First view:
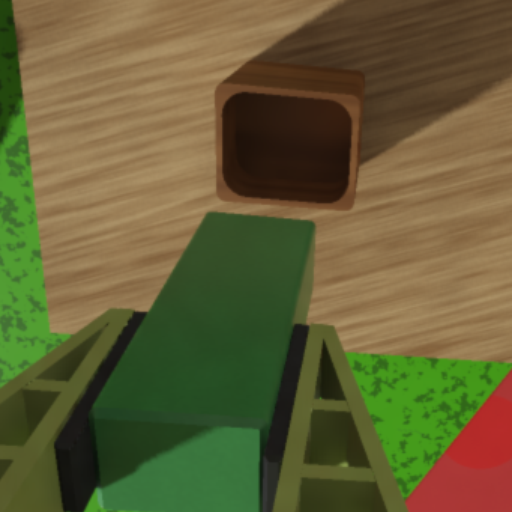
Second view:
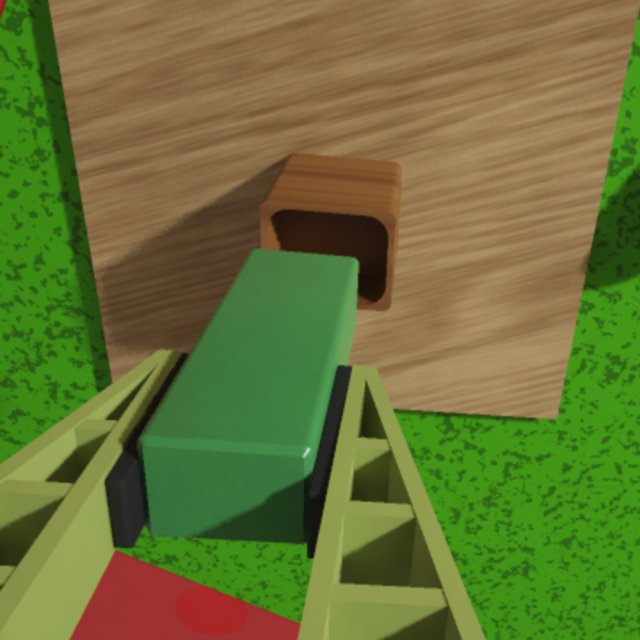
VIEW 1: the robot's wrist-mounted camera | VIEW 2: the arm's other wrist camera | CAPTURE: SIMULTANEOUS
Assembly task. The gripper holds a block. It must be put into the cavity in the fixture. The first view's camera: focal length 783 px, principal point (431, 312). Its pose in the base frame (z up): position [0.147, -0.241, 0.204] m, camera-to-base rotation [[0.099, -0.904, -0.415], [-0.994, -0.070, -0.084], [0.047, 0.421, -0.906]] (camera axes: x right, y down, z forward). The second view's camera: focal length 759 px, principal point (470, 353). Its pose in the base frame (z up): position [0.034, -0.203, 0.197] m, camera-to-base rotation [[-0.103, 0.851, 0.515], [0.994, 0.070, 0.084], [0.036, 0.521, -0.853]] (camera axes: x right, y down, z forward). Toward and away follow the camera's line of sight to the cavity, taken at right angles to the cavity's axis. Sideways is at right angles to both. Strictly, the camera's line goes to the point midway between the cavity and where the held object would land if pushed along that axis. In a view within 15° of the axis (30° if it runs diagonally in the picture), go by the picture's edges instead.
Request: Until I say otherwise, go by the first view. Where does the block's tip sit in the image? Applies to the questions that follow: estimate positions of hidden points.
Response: (261, 252)
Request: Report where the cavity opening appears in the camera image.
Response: (286, 149)
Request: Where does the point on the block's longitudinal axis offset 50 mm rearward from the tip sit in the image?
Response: (197, 423)
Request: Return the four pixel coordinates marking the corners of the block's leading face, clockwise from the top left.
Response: (210, 214), (311, 223), (308, 288), (211, 279)
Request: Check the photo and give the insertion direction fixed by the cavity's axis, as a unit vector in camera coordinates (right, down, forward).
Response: [-0.05, -0.42, 0.91]
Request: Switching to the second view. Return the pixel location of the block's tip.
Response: (305, 288)
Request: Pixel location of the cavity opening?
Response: (327, 258)
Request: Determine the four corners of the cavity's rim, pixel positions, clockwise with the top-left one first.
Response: (265, 207), (389, 217), (385, 306), (269, 297)
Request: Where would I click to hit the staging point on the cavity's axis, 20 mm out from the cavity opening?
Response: (315, 299)
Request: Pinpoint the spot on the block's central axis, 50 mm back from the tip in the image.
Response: (243, 452)
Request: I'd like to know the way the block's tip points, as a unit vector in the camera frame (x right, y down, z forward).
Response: [-0.04, -0.47, 0.88]
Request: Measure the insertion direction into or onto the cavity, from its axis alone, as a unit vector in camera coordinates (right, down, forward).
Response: [-0.04, -0.52, 0.85]
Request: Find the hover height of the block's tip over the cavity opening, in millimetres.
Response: 34 mm
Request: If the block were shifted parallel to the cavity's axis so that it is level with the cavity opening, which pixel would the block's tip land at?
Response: (328, 217)
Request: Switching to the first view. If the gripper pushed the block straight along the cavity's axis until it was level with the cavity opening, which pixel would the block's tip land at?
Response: (285, 195)
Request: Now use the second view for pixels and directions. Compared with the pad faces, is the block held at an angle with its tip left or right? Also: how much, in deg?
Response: 0 degrees
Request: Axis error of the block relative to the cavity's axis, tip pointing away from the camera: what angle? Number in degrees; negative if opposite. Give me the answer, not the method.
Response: 3
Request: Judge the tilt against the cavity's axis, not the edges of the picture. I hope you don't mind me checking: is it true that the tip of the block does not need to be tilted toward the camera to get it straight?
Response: No
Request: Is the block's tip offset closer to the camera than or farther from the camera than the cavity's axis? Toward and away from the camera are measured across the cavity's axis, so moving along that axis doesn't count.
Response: Closer
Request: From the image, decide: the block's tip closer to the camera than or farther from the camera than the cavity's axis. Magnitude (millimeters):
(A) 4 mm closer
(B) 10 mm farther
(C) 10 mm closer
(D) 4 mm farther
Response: C
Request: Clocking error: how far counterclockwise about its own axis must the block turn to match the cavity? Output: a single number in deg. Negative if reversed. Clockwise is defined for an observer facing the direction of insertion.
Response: 1
